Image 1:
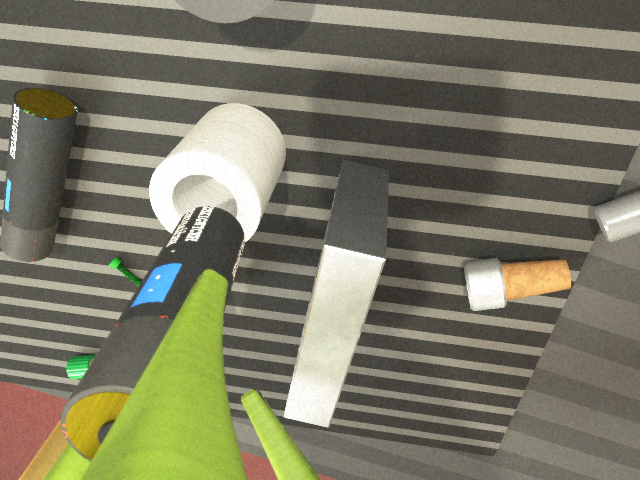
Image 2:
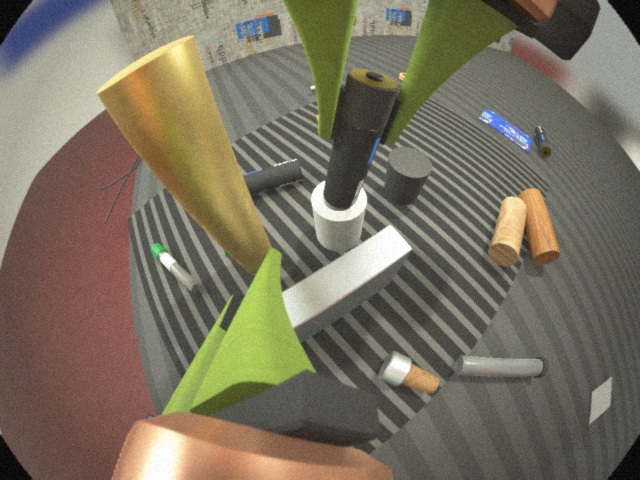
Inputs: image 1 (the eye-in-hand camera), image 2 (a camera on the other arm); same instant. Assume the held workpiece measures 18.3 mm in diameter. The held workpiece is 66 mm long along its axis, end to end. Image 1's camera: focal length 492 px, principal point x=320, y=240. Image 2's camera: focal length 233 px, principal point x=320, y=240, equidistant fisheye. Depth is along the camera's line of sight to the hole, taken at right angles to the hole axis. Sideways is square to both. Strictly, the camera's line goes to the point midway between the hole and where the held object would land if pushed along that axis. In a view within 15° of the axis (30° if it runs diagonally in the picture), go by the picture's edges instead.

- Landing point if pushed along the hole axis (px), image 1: x=221, y=217
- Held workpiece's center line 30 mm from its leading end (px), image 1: x=182, y=300
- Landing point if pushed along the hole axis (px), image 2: x=339, y=206
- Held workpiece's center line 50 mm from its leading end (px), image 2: x=364, y=112

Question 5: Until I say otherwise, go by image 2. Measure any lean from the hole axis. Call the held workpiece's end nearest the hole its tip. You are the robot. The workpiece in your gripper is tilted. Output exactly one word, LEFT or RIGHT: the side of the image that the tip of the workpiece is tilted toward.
LEFT

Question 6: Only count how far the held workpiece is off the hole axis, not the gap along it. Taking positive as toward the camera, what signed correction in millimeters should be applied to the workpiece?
-6 mm

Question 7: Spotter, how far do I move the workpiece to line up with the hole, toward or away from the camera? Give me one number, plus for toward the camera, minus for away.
-6 mm
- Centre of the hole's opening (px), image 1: x=204, y=204
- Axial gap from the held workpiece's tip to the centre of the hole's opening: 10 mm
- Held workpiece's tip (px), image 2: x=340, y=195
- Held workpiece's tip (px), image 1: x=211, y=237

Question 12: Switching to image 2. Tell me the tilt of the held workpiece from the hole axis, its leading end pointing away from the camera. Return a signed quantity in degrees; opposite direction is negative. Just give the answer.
-1
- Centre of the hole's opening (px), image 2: x=339, y=197
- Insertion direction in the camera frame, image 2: [0.06, 0.48, 0.88]
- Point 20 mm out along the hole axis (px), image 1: x=178, y=245
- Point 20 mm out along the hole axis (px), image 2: x=339, y=173

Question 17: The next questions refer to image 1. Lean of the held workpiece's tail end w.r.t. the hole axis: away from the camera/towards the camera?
Towards

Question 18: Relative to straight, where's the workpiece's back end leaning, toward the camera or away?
It's leaning toward the camera.

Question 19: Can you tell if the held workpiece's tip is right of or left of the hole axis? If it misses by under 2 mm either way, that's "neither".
Right

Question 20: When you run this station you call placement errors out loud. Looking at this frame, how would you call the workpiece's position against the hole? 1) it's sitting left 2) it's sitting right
2

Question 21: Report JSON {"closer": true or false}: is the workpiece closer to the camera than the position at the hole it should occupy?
{"closer": false}

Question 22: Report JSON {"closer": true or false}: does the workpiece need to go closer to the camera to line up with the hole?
{"closer": true}
